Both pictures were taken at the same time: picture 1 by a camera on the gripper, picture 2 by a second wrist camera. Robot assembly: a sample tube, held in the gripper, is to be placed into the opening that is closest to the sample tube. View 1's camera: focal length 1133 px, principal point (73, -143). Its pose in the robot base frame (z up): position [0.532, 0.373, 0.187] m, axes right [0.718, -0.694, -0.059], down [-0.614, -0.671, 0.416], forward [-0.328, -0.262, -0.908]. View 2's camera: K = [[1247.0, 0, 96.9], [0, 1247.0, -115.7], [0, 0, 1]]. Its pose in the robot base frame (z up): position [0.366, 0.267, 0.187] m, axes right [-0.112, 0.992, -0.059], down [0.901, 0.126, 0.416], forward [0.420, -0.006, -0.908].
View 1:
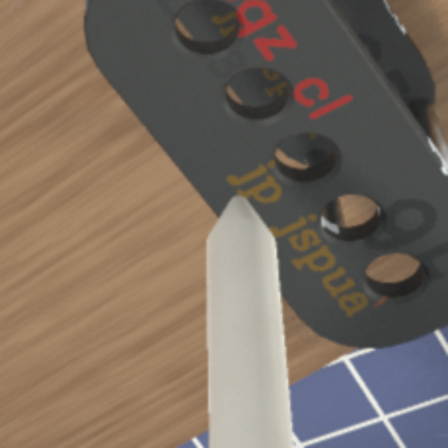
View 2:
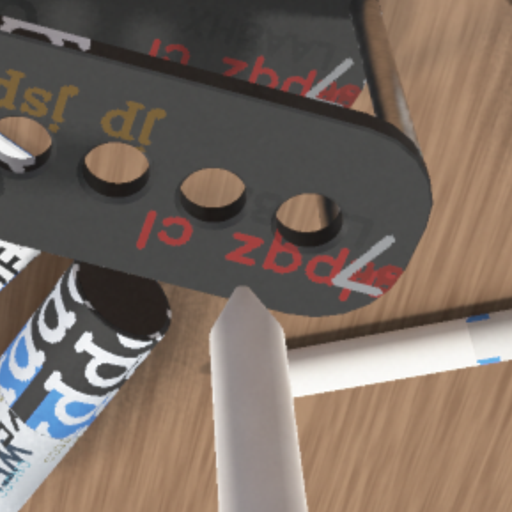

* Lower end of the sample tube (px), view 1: (238, 202)
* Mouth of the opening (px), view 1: (258, 97)
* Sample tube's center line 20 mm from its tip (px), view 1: (245, 325)
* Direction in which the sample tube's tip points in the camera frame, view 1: [0.09, -0.43, 0.90]
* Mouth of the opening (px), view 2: (213, 198)
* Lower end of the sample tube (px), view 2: (242, 292)
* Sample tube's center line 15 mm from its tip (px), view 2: (251, 386)
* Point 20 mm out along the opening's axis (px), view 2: (217, 304)
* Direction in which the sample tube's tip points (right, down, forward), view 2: [0.04, -0.38, 0.92]
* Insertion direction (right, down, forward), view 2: [0.06, -0.42, 0.91]
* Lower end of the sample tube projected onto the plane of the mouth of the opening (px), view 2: (235, 179)
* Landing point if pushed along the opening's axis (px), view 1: (227, 100)
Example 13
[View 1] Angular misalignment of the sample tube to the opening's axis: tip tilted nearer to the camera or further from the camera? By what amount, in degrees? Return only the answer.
Nearer, 1°
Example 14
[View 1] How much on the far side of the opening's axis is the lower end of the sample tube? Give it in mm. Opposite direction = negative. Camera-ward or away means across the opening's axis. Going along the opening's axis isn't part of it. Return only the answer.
+0.1
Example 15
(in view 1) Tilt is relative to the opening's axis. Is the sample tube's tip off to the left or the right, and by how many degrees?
The right, 2°
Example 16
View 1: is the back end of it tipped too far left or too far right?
left
